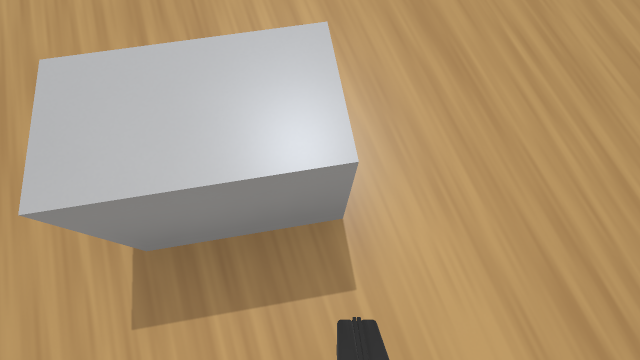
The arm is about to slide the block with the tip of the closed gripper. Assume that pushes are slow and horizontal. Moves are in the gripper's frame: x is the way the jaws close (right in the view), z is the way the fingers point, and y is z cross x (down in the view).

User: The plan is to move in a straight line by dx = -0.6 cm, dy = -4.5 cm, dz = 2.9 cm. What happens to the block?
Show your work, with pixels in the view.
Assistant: The push goes from (355, 331) to (331, 155).
In the view, it goes mostly up.
The center of mass is at (222, 155). Projected to the push's height, it's at (229, 166).
The push's line passes right of the center of mass.
Pushing up, right of the center of mass, turns it counterclockwise.
Answer: It slides, and turns counterclockwise by about 25° (seen from above).
